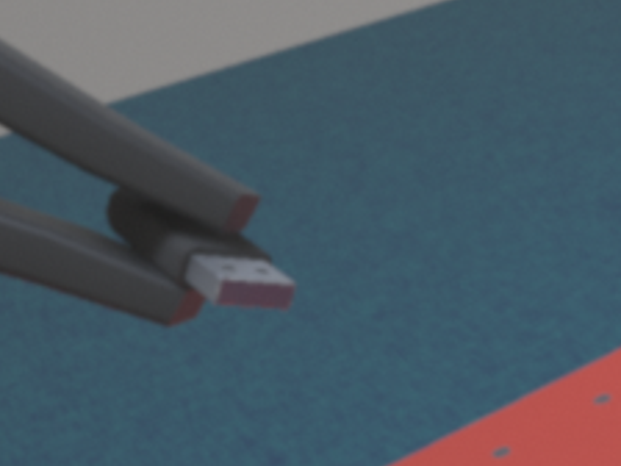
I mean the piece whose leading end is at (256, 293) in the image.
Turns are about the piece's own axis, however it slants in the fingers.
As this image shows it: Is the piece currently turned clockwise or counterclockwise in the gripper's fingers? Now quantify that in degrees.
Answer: 15° counterclockwise
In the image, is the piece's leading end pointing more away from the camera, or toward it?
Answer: Toward
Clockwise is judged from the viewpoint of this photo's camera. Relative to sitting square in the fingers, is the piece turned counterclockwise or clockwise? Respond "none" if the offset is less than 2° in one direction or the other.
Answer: Counterclockwise
